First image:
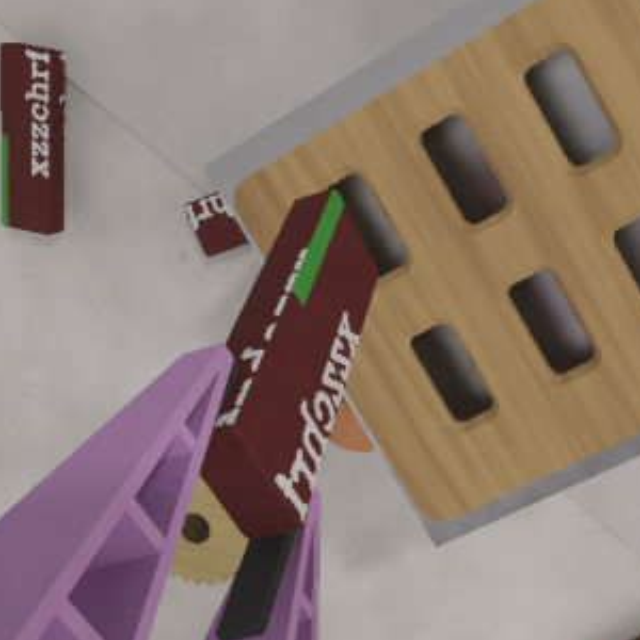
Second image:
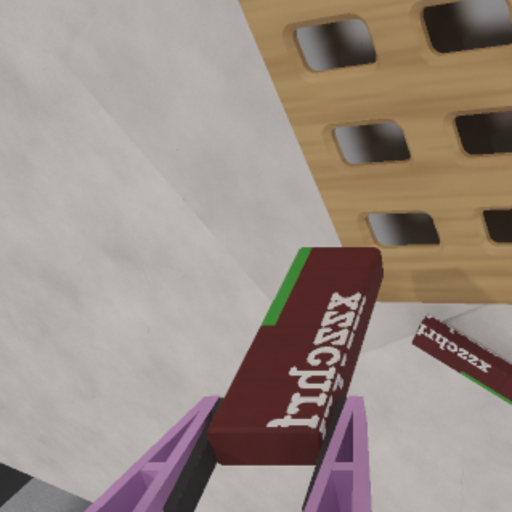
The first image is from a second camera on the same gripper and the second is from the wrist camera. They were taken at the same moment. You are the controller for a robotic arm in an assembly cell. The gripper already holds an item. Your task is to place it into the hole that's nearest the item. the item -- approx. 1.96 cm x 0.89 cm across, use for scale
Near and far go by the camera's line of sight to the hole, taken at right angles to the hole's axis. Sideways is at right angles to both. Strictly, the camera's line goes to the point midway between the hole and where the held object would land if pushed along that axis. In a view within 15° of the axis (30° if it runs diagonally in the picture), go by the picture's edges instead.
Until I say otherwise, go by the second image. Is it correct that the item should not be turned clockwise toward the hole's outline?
Yes
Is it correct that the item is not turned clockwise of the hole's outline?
No
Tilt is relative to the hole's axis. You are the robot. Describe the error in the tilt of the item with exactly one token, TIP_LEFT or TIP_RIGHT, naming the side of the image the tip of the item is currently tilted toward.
TIP_LEFT
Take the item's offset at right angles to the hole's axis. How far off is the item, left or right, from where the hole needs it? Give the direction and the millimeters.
5 mm left
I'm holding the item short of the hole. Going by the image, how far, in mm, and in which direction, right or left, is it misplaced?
5 mm, left
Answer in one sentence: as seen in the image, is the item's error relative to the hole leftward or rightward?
Its error is leftward.
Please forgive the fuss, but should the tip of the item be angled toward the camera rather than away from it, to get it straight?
Yes
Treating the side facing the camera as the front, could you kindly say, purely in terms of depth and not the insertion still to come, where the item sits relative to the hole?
In front of it
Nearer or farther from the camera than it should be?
nearer
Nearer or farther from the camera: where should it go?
farther
